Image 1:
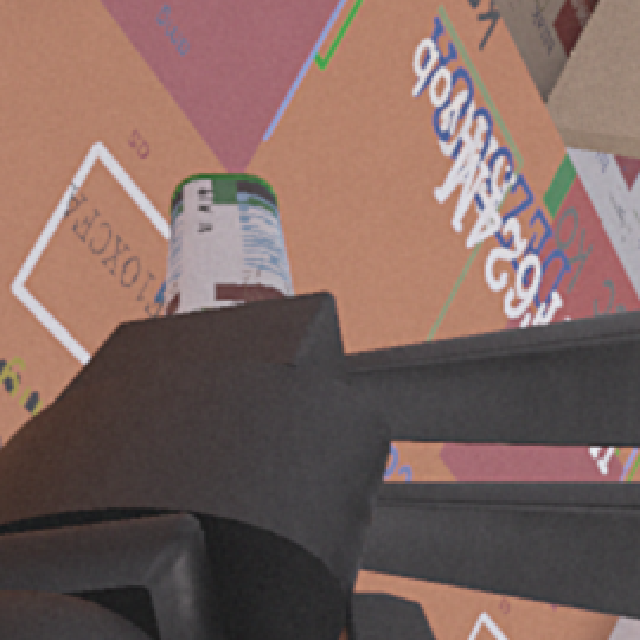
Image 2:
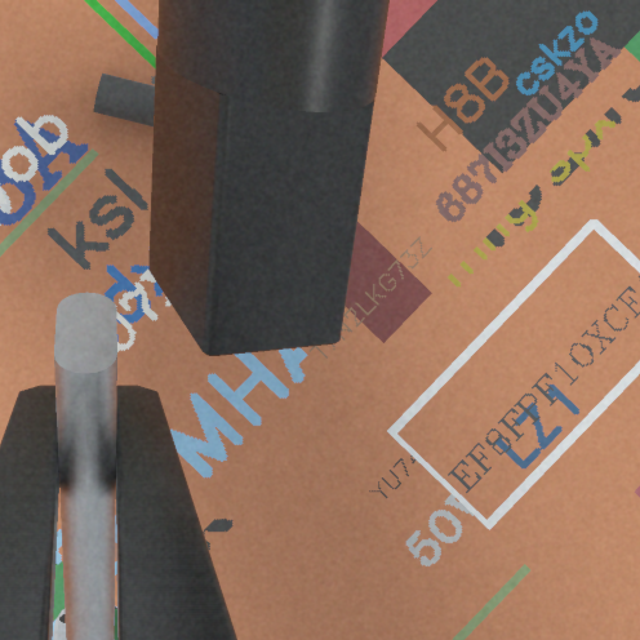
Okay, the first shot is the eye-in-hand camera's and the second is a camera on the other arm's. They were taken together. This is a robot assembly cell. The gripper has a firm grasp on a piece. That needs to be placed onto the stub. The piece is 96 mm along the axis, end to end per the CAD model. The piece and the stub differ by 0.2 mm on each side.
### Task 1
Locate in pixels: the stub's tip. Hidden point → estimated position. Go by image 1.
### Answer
[241, 518]
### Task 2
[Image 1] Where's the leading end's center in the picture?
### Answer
[236, 375]
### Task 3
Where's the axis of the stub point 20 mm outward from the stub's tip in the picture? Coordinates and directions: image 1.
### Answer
[246, 599]
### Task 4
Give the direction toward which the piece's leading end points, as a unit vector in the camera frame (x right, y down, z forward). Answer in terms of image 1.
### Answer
[0.22, -0.37, 0.90]
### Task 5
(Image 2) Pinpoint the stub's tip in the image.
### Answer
[86, 330]
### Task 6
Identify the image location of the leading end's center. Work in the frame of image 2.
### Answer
[237, 304]
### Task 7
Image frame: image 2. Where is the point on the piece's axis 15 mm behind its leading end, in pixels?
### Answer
[249, 167]
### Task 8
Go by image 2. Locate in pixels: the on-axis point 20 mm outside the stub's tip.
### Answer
[83, 163]
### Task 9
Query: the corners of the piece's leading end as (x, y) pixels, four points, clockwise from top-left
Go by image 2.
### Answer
[146, 269], [264, 259], [343, 344], [205, 358]
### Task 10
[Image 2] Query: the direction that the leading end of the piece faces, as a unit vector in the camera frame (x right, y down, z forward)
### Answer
[-0.01, 0.87, 0.49]
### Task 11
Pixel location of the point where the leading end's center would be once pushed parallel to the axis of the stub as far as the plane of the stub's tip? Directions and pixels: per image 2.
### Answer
[235, 324]
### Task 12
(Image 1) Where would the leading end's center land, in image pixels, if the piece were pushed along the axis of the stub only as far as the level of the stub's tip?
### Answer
[235, 367]
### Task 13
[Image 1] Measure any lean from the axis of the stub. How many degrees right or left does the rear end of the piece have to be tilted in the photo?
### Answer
10.4° right.
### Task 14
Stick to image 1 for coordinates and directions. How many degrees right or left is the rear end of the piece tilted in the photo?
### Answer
10.4° left.
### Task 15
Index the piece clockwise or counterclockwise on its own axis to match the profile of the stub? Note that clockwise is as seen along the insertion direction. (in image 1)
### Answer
clockwise
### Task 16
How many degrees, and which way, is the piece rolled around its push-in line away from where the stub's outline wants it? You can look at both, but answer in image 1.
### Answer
12.6° counterclockwise.
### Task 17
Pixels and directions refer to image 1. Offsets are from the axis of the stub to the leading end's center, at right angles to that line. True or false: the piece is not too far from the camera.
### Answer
True
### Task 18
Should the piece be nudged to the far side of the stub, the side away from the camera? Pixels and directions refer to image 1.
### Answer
Yes
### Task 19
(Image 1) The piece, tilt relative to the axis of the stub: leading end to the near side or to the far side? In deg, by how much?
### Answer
far side, 1.4°
